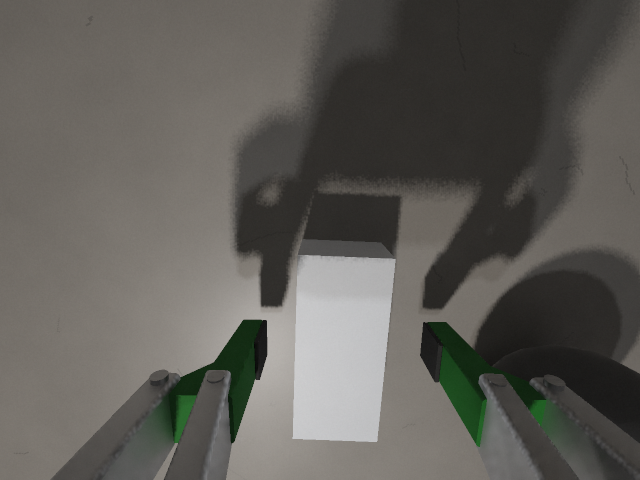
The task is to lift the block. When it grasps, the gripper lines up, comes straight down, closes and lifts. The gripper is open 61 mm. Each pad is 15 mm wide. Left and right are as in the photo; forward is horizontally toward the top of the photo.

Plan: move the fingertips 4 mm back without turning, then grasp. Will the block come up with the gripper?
Yes.

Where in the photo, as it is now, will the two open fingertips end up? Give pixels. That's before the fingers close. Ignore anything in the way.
(268, 346) and (421, 348)

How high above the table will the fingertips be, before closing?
17 mm
